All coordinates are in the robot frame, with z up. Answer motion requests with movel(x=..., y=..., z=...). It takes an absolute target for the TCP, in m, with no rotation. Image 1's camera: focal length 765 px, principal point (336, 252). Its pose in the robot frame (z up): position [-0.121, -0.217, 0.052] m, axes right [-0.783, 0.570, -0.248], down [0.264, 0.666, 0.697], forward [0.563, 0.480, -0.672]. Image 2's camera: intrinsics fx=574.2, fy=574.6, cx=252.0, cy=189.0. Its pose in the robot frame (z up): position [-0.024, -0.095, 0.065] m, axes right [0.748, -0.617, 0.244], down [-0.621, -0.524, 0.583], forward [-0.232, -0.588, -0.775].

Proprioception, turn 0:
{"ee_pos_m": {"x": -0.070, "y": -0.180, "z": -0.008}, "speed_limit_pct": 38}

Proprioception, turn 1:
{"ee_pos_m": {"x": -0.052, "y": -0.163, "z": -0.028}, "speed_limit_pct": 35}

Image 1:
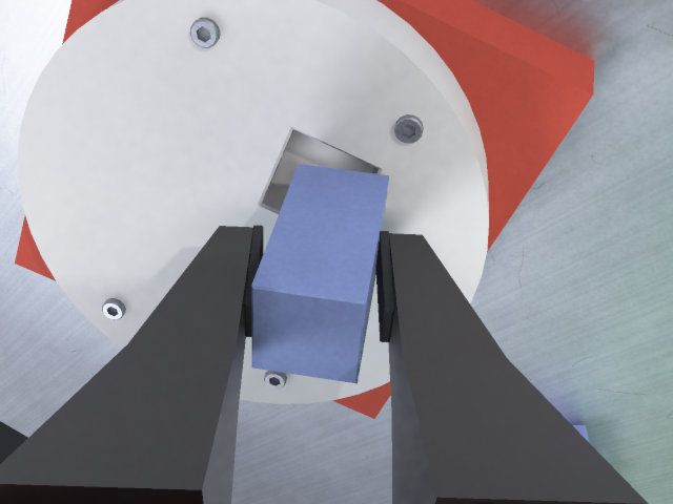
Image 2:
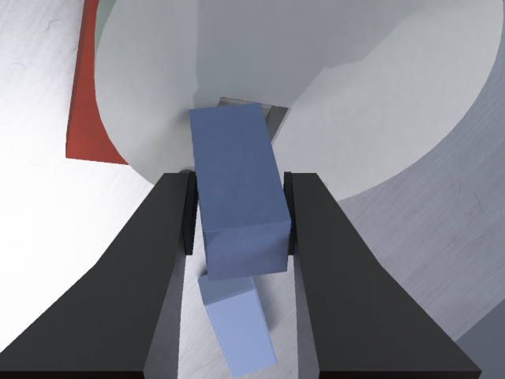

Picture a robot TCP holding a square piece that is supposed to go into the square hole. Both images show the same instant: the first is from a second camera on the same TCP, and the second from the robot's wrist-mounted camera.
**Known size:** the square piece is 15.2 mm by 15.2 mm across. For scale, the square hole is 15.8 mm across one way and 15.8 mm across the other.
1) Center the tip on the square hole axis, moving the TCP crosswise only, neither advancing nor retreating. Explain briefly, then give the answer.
Now at {"x": -0.052, "y": -0.163, "z": -0.028}
Move by {"x": 0.002, "y": -0.004, "z": 0.000}
x: -0.052 + 0.002 = -0.050
y: -0.163 - 0.004 = -0.167
z: -0.028 + 0.000 = -0.028
So: movel(x=-0.050, y=-0.167, z=-0.028)
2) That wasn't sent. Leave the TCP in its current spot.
movel(x=-0.052, y=-0.163, z=-0.028)
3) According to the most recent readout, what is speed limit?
35%
